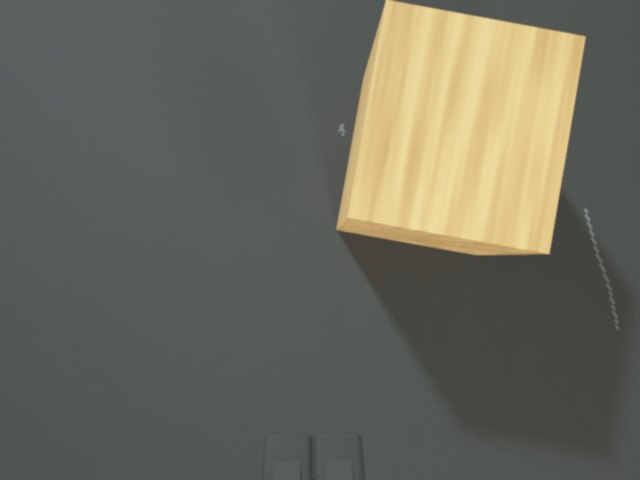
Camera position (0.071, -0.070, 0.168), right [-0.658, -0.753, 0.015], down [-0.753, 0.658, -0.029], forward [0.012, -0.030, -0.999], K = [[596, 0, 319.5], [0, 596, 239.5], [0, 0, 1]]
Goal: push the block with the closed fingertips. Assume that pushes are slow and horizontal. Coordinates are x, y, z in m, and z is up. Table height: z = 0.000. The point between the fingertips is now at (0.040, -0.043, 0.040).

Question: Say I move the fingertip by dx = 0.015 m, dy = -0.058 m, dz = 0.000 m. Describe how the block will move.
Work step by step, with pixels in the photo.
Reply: The push goes from (312, 449) to (468, 215).
In the photo, it goes mostly up.
The center of mass is at (439, 150). Projected to the push's height, it's at (453, 138).
The push's line passes right of the center of mass.
Pushing up, right of the center of mass, turns it counterclockwise.
Answer: It slides, and turns counterclockwise by about 15° (seen from above).

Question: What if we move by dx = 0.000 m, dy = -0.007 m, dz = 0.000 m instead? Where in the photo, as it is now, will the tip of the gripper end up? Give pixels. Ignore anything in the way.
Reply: (338, 426)
